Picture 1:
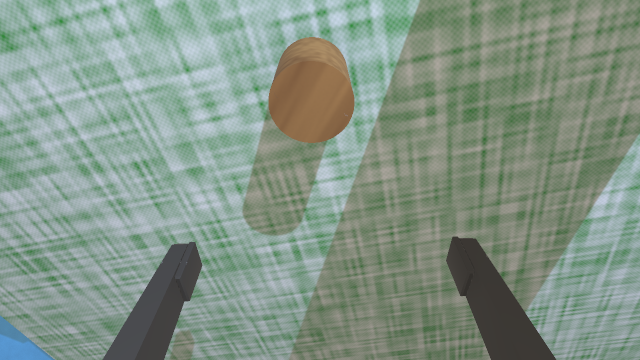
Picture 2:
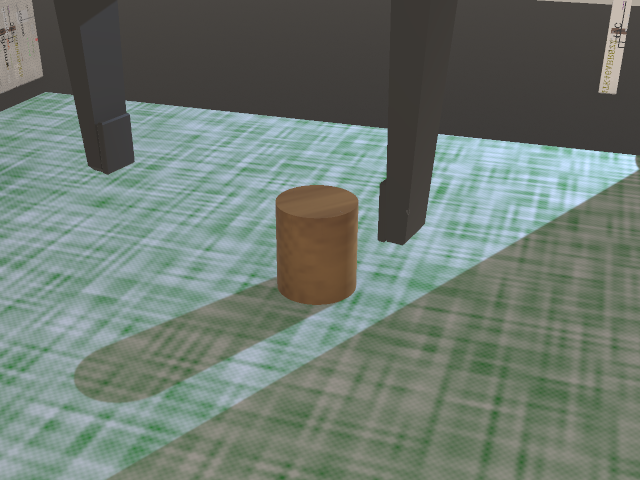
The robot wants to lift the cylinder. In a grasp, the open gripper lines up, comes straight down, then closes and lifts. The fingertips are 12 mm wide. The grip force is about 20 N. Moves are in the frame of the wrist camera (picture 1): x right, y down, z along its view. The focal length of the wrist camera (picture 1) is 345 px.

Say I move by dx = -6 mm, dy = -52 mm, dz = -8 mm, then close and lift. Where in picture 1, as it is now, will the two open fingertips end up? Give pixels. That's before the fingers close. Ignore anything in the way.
[170, 91] and [438, 85]

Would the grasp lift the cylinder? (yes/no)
yes
